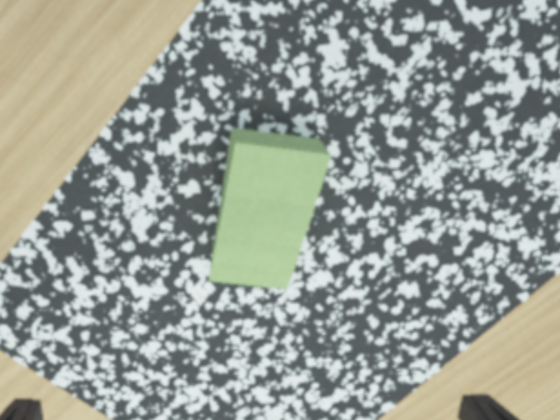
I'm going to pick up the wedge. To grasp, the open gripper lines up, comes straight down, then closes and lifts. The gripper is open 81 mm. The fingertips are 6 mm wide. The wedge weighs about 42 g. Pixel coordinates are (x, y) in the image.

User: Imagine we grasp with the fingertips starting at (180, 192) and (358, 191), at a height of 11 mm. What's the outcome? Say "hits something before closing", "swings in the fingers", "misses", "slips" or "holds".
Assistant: holds
